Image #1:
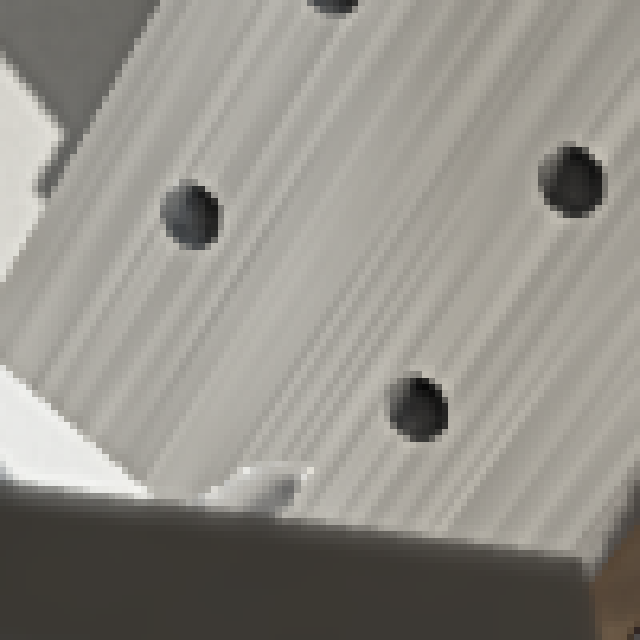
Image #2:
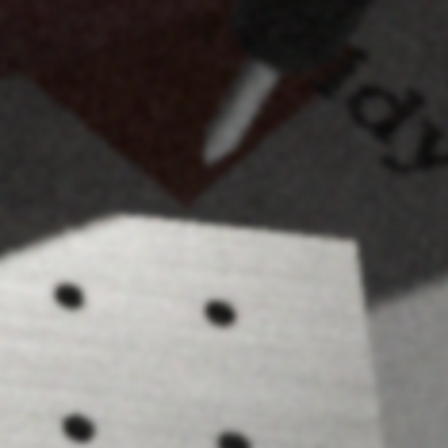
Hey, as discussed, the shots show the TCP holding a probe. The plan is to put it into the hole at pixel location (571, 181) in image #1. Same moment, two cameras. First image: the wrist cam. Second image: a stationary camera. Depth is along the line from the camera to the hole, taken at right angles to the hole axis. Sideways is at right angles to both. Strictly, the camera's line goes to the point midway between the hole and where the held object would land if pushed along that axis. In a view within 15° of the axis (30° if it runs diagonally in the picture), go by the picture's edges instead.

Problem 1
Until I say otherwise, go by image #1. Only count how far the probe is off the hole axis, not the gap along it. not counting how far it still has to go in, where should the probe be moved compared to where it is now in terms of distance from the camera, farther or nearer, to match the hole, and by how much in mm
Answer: nearer, 4.7 mm

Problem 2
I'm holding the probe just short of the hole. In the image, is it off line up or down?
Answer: down

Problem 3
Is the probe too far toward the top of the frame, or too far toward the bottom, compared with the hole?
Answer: Too far toward the bottom
